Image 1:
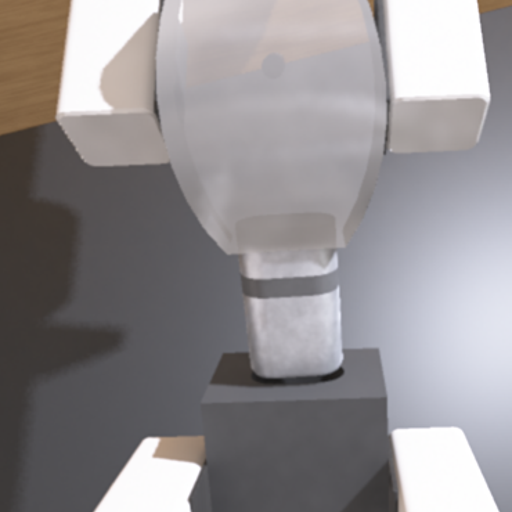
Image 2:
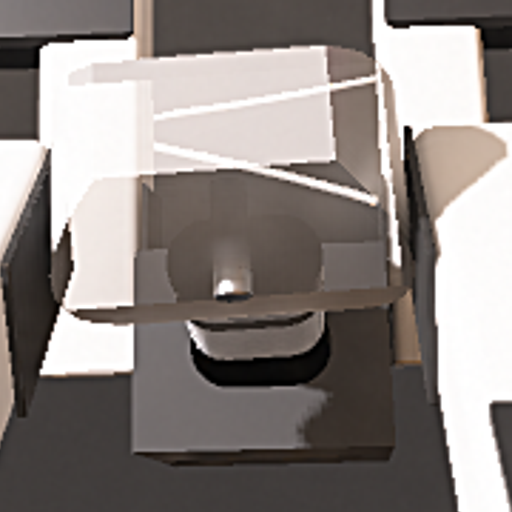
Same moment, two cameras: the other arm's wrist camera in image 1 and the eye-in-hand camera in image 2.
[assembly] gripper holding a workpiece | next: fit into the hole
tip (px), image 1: (297,365)
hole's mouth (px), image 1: (297,373)
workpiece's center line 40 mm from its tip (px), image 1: (274,85)
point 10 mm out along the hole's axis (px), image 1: (294,311)
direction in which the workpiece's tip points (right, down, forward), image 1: [0.04, 0.91, 0.41]
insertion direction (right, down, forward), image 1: [0.03, 0.95, 0.32]
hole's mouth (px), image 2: (260,344)
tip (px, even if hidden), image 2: (258,321)
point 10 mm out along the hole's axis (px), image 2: (254,332)
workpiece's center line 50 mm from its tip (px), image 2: (219,145)
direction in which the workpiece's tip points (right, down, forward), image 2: [0.05, 0.47, 0.88]
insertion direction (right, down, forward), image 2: [0.07, 0.38, 0.92]
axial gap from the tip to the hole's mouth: 2.1 mm
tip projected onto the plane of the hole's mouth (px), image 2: (259,324)
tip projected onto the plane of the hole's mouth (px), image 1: (297,378)

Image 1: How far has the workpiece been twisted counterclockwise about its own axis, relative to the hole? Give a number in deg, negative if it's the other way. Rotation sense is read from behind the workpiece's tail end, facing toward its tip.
3

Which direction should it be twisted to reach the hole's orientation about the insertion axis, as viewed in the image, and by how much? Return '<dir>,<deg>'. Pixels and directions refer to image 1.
clockwise,3

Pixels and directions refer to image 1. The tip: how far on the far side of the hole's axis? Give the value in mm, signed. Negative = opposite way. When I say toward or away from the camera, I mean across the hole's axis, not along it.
-2.0

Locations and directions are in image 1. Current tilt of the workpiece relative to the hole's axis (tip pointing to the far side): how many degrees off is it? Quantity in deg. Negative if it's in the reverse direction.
6

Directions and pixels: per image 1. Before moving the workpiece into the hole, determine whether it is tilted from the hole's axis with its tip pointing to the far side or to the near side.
far side

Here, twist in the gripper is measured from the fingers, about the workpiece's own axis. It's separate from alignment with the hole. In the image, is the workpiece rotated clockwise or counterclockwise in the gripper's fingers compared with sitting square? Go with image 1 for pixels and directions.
counterclockwise

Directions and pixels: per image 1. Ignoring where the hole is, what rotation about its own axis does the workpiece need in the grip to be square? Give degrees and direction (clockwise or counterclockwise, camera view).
2° clockwise

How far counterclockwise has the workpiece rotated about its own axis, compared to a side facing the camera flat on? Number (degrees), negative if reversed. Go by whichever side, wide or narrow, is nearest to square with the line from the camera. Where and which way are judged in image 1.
-2
